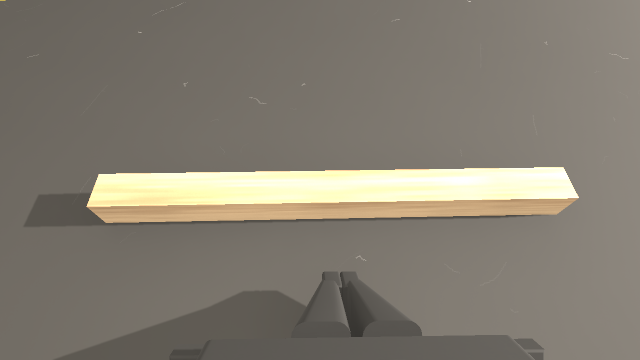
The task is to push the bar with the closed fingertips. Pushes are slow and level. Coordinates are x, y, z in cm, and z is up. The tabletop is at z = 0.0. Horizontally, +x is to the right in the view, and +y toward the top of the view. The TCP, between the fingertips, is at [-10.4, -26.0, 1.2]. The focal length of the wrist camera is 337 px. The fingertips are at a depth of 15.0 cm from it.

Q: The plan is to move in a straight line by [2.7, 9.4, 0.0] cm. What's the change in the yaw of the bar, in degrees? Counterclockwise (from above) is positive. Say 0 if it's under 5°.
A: 18

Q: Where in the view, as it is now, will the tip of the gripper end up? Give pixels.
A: [380, 130]

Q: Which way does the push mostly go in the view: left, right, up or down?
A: up

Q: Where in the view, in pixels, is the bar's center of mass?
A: [336, 194]

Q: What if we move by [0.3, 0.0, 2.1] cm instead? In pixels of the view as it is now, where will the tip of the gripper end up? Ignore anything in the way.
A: [351, 278]
